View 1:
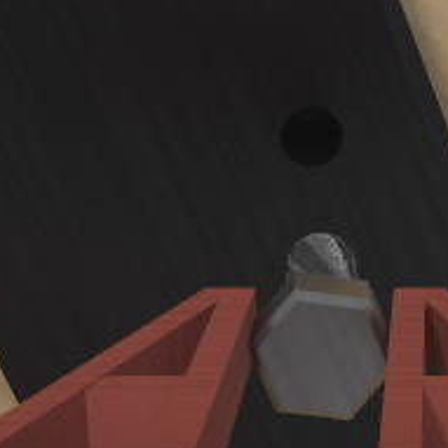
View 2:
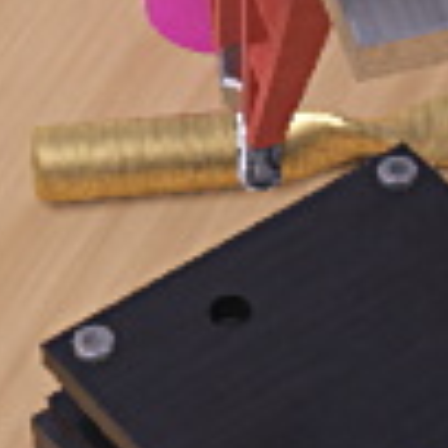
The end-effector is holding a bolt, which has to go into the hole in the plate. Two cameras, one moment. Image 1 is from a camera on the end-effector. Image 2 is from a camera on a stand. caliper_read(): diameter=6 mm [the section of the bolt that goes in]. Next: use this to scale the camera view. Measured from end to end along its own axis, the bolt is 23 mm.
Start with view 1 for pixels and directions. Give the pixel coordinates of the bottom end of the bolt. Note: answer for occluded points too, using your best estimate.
(321, 264)
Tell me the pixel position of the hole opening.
(311, 136)
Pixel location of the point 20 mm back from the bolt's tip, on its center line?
(322, 346)
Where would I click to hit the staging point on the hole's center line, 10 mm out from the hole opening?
(315, 161)
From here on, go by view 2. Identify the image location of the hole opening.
(230, 311)
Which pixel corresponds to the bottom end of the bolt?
(260, 176)
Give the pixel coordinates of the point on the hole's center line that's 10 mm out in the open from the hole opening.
(228, 264)
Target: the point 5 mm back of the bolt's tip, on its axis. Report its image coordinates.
(259, 151)
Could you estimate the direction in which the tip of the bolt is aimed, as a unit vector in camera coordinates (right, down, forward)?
[0.02, 0.63, 0.77]
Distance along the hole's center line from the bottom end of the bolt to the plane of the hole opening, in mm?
26.7 mm
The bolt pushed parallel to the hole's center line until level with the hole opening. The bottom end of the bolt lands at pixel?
(264, 304)
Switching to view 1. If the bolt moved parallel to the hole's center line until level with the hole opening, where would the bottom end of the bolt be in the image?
(310, 182)
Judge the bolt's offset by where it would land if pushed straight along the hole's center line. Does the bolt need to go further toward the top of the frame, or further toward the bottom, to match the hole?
Further toward the top
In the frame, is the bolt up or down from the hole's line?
It's down from the line in the frame.
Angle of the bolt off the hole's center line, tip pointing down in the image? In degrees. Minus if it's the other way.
0.9
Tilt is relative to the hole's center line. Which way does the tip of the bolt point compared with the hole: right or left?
Right
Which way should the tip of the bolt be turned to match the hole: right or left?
Left
